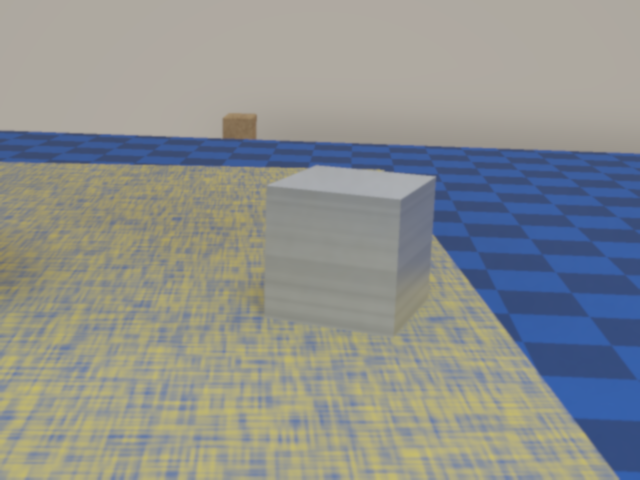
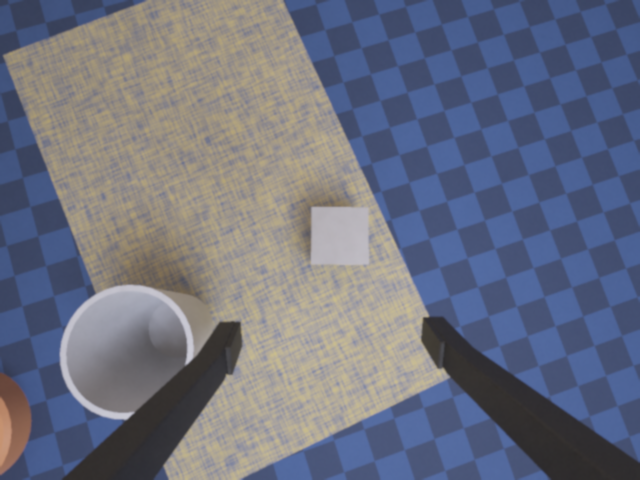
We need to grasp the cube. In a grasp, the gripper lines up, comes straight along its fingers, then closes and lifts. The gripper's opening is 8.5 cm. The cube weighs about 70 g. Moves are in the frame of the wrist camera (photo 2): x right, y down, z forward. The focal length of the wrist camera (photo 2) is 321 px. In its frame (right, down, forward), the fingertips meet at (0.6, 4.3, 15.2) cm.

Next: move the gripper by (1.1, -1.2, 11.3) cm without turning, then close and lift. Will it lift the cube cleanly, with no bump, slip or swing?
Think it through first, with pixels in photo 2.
Open fingertips: (288, 278) and (391, 276)
Their height above the table: 1.3 cm
Way in: clear.
Between the pads: nothing. They close 0.5 cm to the side of it.
Answer: No

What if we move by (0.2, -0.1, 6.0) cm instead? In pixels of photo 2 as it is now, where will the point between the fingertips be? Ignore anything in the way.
(332, 303)

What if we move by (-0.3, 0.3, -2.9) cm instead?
(326, 361)

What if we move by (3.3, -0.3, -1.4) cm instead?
(411, 334)

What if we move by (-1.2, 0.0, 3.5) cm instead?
(310, 313)
